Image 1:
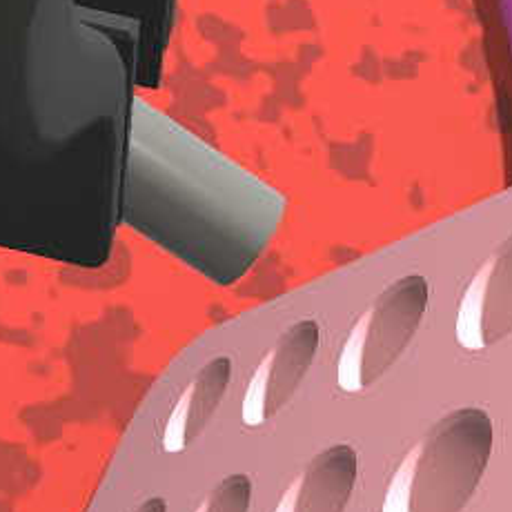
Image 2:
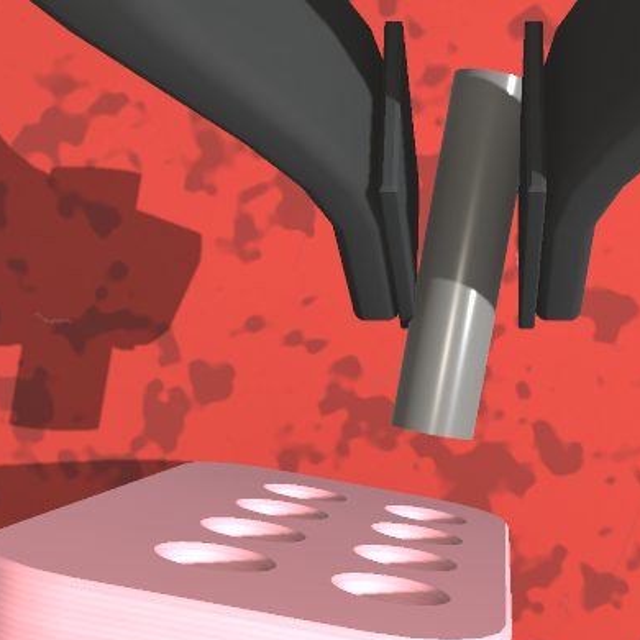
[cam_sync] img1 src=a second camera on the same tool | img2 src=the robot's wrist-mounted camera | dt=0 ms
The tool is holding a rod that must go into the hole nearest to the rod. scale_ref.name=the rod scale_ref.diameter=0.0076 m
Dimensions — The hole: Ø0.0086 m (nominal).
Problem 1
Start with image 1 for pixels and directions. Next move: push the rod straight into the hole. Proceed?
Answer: Yes. It's lined up and straight, so slide it straight in.
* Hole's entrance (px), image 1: x=381, y=332
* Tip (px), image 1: x=250, y=240
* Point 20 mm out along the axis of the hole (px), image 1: x=152, y=179
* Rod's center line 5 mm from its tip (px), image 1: x=192, y=201
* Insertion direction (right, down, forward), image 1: [0.82, 0.52, 0.23]
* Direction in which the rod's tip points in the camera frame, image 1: [0.82, 0.52, 0.22]
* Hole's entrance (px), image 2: x=405, y=557
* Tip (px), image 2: x=431, y=431
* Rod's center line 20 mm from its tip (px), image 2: x=471, y=213
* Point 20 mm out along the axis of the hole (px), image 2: x=444, y=342
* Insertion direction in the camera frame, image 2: [-0.18, 0.98, 0.05]
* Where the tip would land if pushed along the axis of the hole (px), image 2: x=408, y=558
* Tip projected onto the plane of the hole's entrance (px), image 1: x=383, y=329

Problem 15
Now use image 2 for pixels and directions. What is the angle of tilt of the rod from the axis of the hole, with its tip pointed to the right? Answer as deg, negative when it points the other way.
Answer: 0

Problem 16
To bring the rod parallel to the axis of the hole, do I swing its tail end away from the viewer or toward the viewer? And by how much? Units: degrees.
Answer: 0 deg
